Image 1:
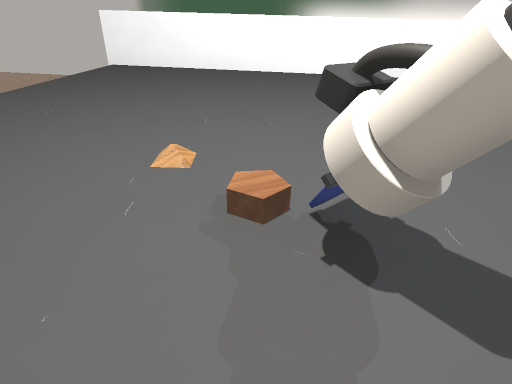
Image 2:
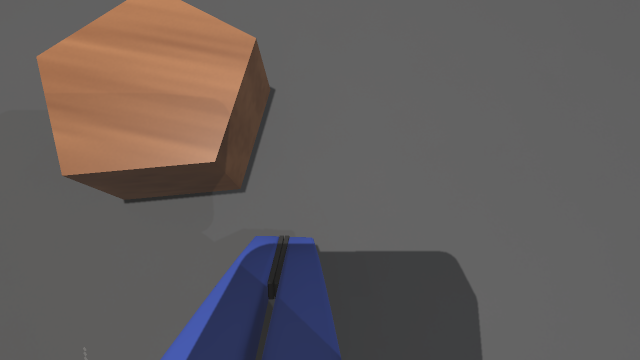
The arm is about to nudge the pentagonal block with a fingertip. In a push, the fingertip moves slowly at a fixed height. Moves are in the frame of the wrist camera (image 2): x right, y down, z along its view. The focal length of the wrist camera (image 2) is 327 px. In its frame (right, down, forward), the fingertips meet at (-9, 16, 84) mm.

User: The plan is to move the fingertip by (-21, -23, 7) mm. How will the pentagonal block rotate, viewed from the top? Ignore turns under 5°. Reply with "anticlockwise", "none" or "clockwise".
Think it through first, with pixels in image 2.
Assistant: The push goes from (284, 242) to (213, 155).
In image 2, it goes mostly up.
The center of mass is at (167, 102). Projected to the push's height, it's at (172, 108).
The push's line passes through the center of mass.
Pushing up, through the center of mass, slides it with almost no turn.
Answer: none

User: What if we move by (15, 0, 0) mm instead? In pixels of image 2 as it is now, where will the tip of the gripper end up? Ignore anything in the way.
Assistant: (344, 242)
